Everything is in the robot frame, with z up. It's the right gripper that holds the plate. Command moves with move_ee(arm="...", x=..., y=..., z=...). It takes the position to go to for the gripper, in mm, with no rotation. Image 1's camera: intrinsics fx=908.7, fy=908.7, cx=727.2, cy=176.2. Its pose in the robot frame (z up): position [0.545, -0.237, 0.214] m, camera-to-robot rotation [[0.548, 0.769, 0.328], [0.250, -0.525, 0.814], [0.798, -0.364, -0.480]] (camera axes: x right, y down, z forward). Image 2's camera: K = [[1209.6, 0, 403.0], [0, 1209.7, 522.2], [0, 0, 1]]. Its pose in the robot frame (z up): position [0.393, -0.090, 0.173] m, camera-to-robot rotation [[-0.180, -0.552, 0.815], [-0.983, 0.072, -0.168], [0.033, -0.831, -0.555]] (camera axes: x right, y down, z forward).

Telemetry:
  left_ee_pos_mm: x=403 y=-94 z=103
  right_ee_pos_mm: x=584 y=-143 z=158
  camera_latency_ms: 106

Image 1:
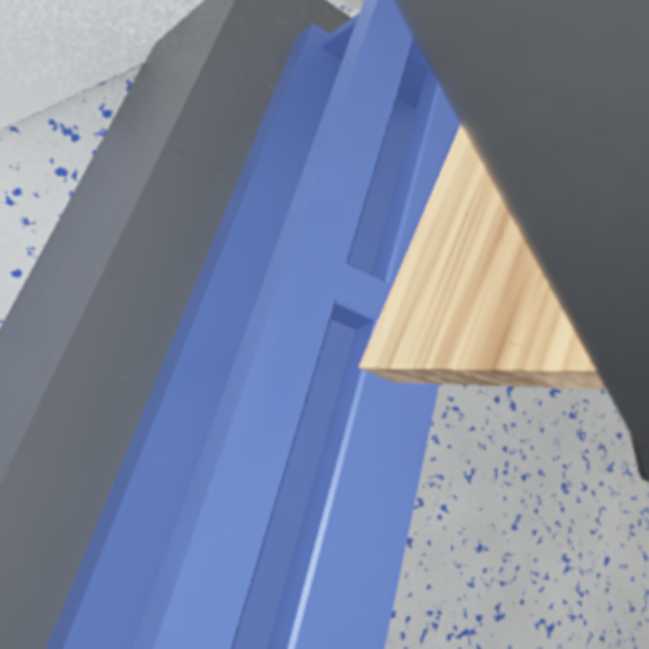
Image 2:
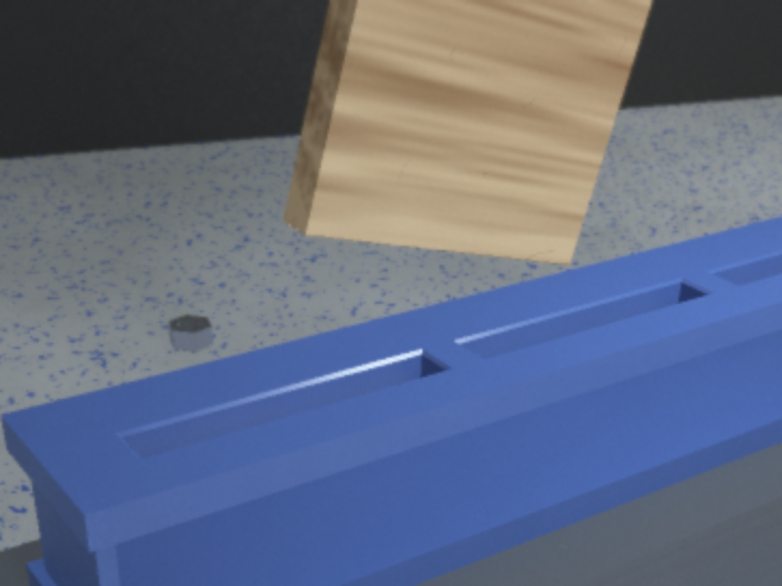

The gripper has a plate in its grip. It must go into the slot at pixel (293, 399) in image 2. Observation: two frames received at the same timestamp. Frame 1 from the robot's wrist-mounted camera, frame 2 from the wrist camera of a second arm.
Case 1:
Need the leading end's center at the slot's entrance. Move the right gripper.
move_ee(arm="right", x=575, y=-119, z=137)
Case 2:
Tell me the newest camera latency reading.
106 ms
